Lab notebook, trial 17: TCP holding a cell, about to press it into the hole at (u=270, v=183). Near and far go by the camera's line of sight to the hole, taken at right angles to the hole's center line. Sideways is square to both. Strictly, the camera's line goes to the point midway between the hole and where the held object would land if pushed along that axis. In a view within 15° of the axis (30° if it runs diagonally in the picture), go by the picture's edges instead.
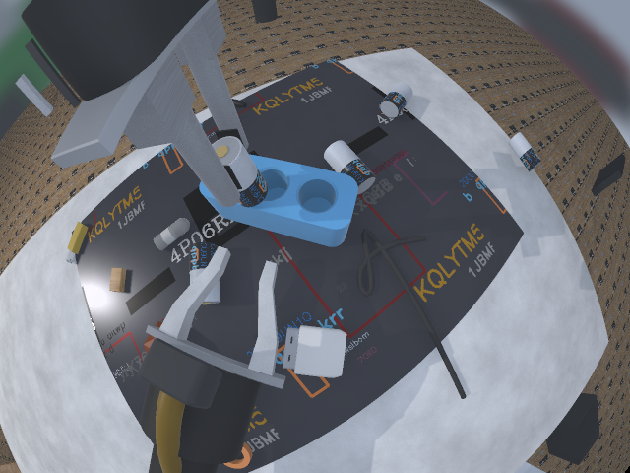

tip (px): [251, 192]
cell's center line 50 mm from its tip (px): [222, 152]
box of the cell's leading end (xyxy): [236, 177, 268, 207]
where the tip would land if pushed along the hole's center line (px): [253, 194]
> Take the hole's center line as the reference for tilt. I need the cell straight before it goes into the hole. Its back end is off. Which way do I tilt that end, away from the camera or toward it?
Toward the camera.
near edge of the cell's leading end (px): [257, 205]
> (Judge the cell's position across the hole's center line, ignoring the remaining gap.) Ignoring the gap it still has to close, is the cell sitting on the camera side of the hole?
Yes
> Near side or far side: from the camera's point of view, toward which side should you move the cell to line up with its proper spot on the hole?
Far side
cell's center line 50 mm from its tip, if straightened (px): [232, 152]
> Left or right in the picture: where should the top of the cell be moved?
Right
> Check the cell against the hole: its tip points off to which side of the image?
Right
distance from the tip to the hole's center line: 15.8 mm
